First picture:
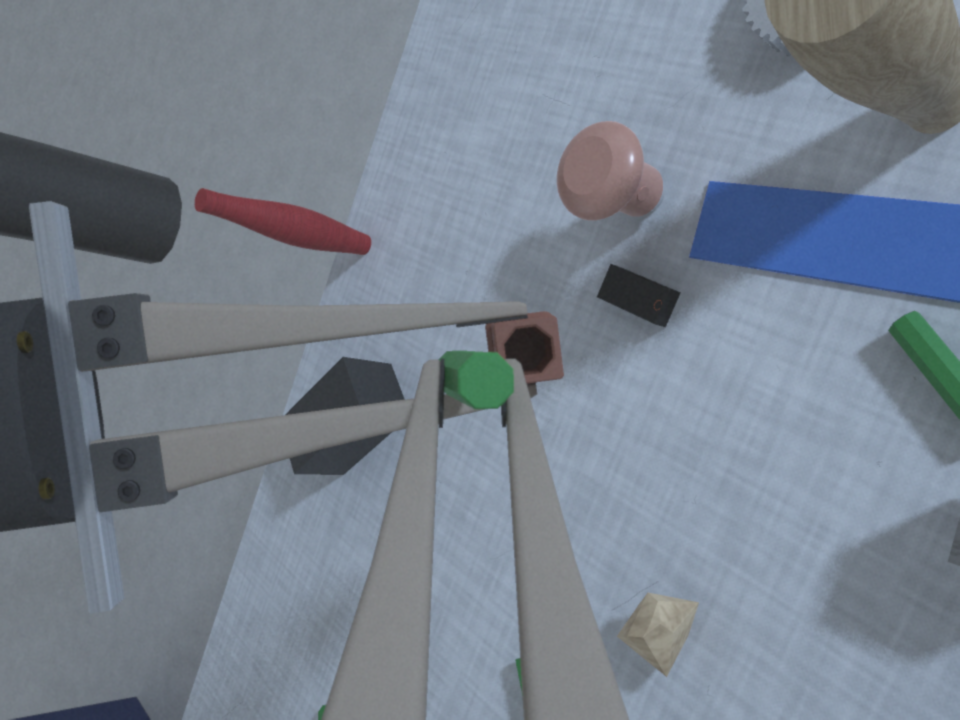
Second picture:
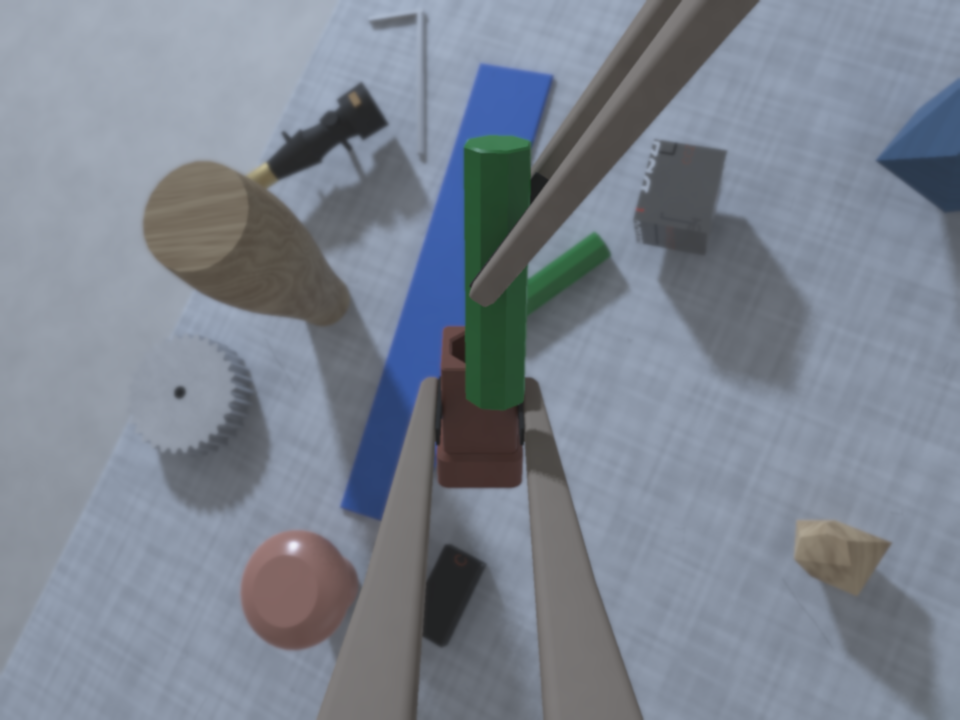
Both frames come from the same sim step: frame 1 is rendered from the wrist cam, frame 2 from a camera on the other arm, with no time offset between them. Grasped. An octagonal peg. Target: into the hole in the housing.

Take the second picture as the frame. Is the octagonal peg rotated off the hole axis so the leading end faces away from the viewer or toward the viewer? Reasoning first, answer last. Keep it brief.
Leading end at [495, 396]
30 mm back along its center line: [496, 243]
If it were straight, that would be at [497, 254]
The difference has a component of 12.1 px away from the viewer
At about 2.87 px/mm, that's 12.1 / 2.87 = 4.2 mm
Its rear end leans asin(4.2 / 30) = 8° that way, so its leading end points toward the viewer
Answer: toward
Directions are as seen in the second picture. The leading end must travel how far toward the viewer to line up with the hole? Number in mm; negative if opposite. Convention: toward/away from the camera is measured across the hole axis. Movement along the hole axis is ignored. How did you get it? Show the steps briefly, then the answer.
Leading end at [495, 396], hole at [480, 346]
Gap along the axis ≈ 1.4 mm
Pushed straight in, it lands at [495, 402]
Its miss has a component of 55.7 px toward the viewer
Scale that way ≈ 3.06 px/mm
Offset = 55.7 / 3.06 = 18.2 mm
Answer: -18.2
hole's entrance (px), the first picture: [528, 351]
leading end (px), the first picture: [455, 372]
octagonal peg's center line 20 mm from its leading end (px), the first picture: [466, 375]
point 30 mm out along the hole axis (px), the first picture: [538, 354]
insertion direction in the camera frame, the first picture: [-0.01, -0.04, 1.00]
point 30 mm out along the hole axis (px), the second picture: [480, 213]
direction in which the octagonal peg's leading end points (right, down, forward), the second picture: [0.00, 0.88, 0.47]
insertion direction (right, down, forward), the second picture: [0.00, 0.81, 0.59]
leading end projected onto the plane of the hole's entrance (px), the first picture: [455, 372]
